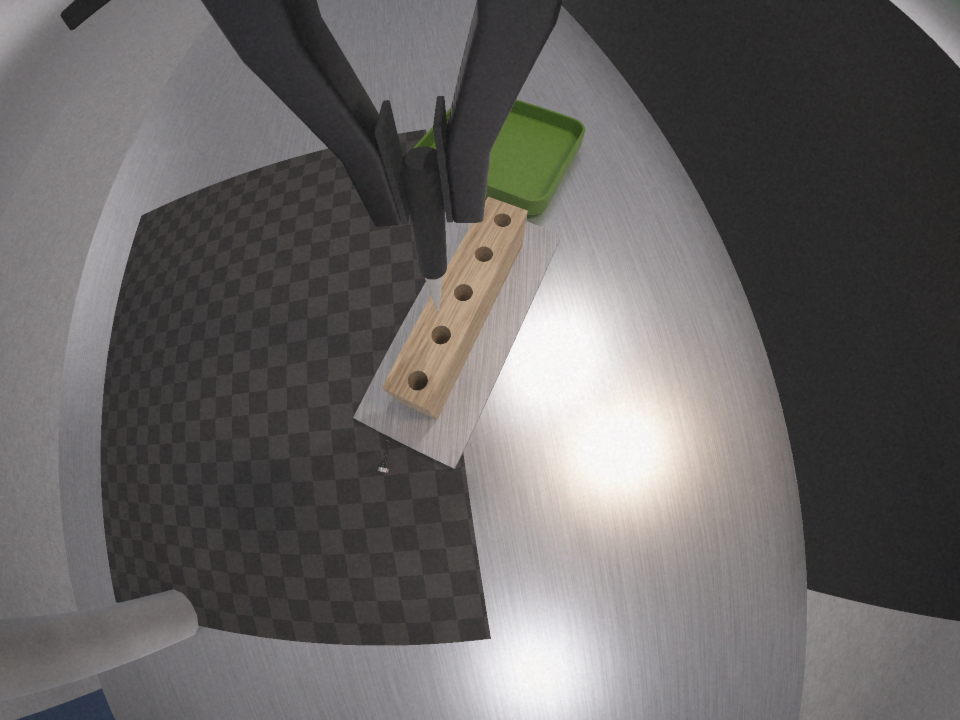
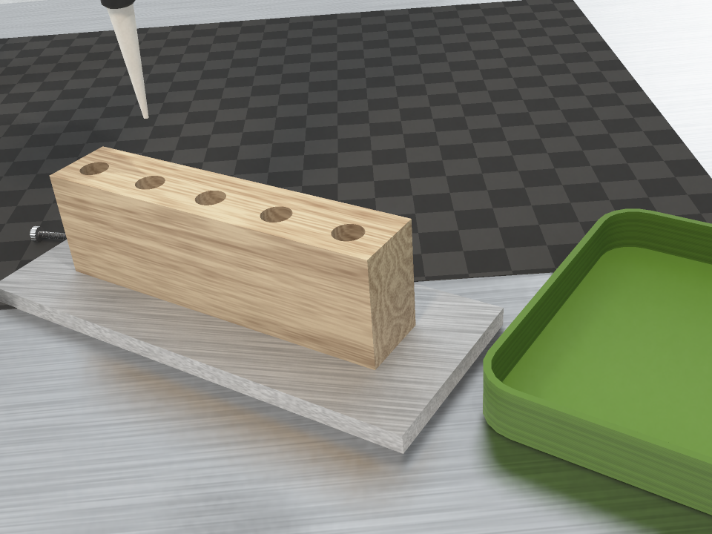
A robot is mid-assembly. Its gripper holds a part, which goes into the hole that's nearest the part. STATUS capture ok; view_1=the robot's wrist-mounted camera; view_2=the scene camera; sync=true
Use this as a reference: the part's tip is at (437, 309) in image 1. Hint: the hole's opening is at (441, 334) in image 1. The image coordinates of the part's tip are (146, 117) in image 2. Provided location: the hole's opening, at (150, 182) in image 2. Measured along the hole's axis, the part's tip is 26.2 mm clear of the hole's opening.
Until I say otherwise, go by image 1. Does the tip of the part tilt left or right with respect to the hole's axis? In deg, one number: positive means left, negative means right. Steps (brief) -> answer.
Tip at (437, 309)
50 mm back along its center line: (431, 257)
If it were straight, that would be at (423, 257)
The difference has a component of 8.5 px right
At about 2.61 px/mm, that's 8.5 / 2.61 = 3.3 mm
Its back end leans asin(3.3 / 50) = 4° that way, so its tip points left
=> 4
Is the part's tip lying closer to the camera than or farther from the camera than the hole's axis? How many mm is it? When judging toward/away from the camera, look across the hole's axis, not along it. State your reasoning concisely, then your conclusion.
Image 1: tip at (437, 309), hole at (441, 334)
Image 2: tip at (146, 117), hole at (150, 182)
Let g be the gap along the axis, d the offset away from image 1's camera, and s the offset to the right in image 1
s ≈ 2.1 mm
In image 1 it looks 12.7 mm out along the axis: 0.36 g + 0.93 d - 0.01 s = 12.7
In image 2 it looks 22.6 mm out along the axis: 0.9 g - 0.04 d - 0.43 s = 22.6
Solving: g = 26.3 mm, d = 3.5 mm
=> 3.5 mm farther
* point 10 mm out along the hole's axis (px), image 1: (439, 328)
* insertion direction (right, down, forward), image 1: [0.01, 0.28, 0.96]
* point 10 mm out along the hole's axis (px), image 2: (144, 158)
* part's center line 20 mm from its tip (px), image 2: (133, 64)
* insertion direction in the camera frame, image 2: [0.07, 0.84, 0.53]
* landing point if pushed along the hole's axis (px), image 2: (159, 183)
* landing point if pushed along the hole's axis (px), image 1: (443, 328)
